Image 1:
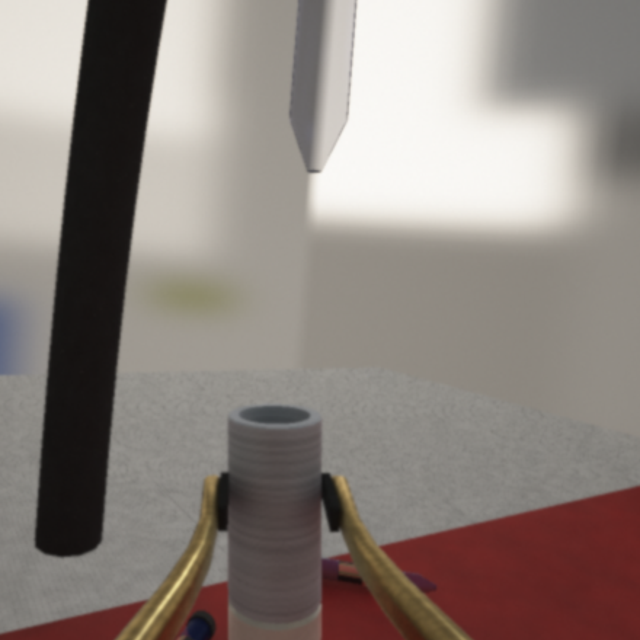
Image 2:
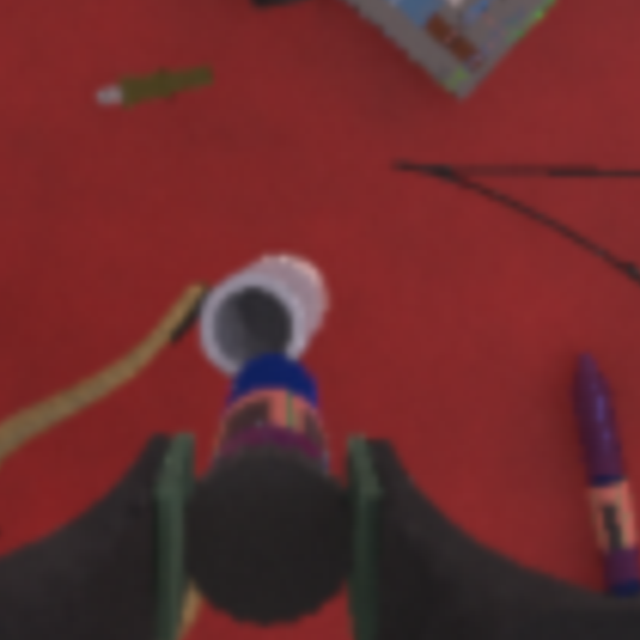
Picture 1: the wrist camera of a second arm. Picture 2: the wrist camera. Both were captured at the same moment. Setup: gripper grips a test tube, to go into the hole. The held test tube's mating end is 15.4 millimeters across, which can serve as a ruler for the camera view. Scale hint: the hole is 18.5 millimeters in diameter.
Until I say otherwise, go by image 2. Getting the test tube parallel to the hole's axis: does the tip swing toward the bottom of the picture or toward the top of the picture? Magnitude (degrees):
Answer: 0°
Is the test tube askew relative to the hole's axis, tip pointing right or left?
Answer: Left
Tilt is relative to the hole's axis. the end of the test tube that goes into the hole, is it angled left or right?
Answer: left
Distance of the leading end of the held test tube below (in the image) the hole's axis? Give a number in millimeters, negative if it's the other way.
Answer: 3
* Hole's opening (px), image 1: [274, 414]
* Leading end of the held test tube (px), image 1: [314, 171]
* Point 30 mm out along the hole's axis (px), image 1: [274, 298]
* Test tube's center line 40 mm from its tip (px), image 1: [326, 21]
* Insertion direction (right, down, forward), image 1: [0.00, 1.00, 0.04]
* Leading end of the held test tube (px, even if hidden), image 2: [273, 384]
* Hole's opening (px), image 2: [252, 327]
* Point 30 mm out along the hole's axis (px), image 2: [234, 344]
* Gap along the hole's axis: 63 mm
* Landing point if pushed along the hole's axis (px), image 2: [303, 341]
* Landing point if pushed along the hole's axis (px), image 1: [313, 409]
